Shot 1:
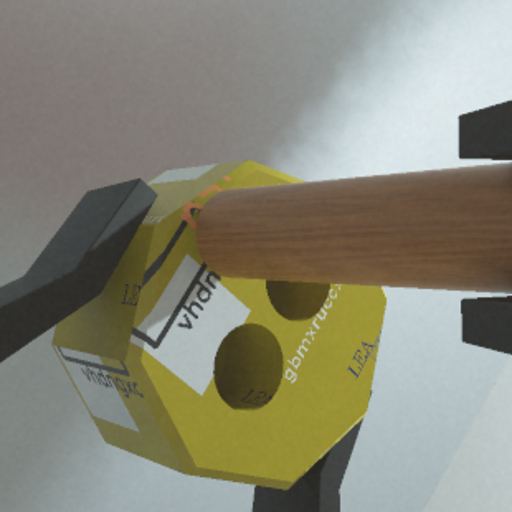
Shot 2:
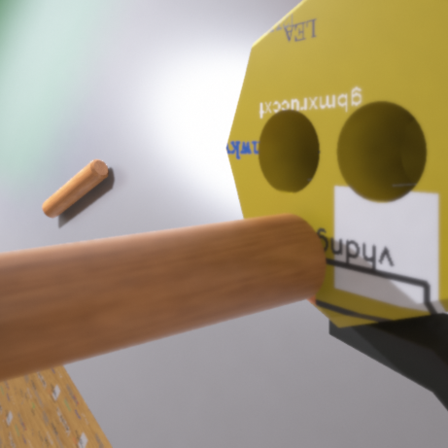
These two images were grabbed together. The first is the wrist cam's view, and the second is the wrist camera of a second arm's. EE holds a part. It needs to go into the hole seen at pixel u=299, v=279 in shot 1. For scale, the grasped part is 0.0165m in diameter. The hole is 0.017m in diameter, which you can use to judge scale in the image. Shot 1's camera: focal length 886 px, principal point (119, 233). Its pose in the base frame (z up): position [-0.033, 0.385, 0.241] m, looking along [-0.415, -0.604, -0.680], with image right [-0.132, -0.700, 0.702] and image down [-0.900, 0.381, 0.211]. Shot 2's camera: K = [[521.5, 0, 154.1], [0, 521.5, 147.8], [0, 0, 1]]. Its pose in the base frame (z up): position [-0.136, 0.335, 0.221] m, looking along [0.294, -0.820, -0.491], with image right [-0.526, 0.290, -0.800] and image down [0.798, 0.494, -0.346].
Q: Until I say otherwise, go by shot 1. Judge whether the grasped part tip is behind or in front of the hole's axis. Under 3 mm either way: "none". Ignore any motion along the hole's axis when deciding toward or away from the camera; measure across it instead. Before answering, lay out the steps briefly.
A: Shot 1: tip at (226, 233), hole at (299, 279)
Shot 2: tip at (298, 254), hole at (286, 151)
Let g be the gap along the axis, d the offset away from shot 1's camera, and s the offset downward in shot 1
s ≈ -8.5 mm
In shot 1 it looks -13.6 mm out along the axis: 0.66 g + 0.75 d + 0.03 s = -13.6
In shot 2 it looks 20.0 mm across the axis (down is positive): -0.82 d - 0.57 s = 20.0
Solving: g = 0.8 mm, d = -18.5 mm
=> In front
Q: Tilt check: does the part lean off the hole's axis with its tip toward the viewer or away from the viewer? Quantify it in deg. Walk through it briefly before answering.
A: If it were straight, the part would be seen about 37° from end-on
It's seen about 35° from end-on
Its rear end leans 37 - 35 = 2° toward the viewer, so its tip points away from the viewer
=> Away, 2°
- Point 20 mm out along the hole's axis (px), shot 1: (374, 283)
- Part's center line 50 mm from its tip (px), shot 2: (53, 304)
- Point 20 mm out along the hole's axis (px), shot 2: (206, 151)
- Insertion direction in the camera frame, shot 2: [0.86, 0.00, 0.51]
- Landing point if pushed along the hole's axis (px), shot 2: (301, 254)
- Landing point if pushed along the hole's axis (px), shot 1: (224, 233)
